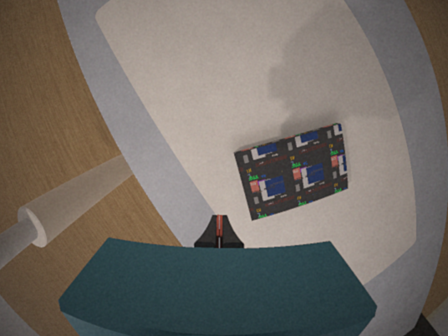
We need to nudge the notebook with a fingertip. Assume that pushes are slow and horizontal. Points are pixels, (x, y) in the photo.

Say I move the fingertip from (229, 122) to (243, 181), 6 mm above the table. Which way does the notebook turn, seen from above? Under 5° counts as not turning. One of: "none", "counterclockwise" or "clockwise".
counterclockwise
